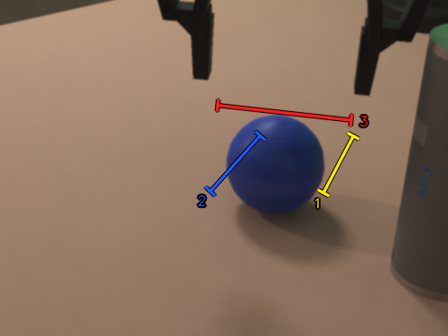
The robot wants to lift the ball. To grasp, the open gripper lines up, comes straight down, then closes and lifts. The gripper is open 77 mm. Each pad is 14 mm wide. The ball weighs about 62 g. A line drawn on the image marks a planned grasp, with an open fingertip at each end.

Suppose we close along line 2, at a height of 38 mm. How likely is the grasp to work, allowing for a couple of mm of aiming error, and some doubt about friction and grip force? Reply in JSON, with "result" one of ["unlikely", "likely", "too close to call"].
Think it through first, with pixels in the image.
Open fingertips: [210, 191] and [260, 135]
Way in: a finger hits the ball at [272, 117].
Answer: {"result": "unlikely"}
